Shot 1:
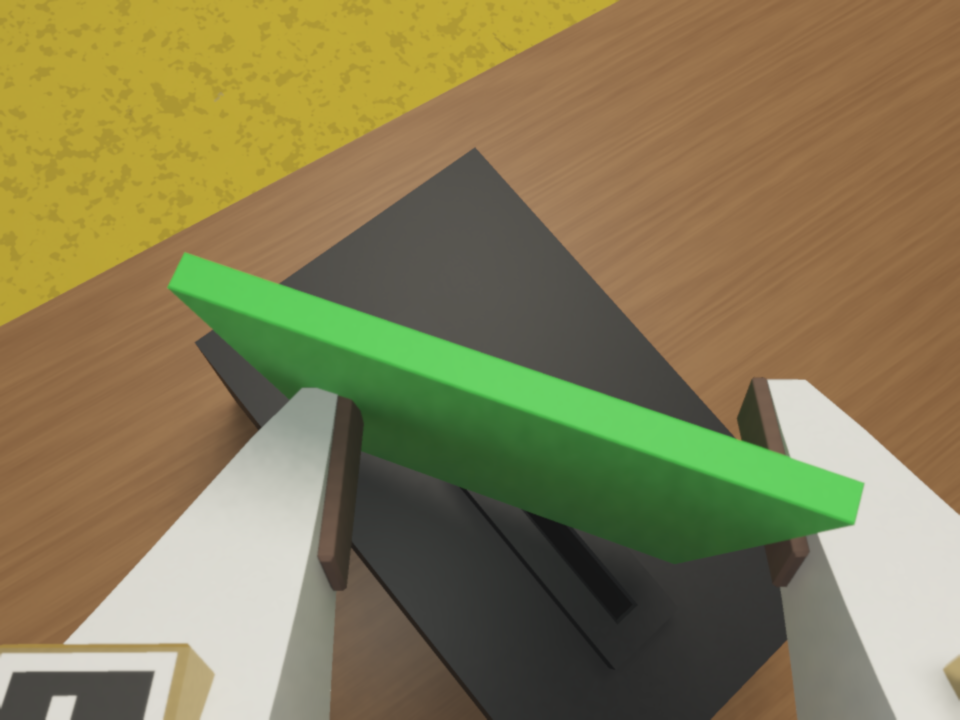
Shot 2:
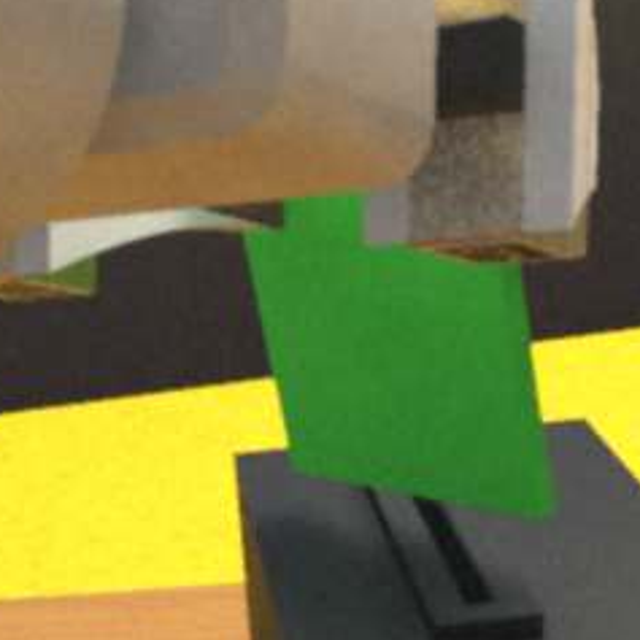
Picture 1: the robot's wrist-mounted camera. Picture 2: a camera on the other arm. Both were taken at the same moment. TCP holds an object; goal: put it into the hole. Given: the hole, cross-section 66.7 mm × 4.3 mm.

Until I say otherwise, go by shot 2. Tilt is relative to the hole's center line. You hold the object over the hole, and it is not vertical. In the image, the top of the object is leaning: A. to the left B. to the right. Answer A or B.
A
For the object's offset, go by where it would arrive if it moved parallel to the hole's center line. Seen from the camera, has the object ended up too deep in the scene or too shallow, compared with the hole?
Too shallow
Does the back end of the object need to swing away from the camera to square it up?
No
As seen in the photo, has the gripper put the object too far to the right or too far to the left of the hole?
It has put it too far to the left.
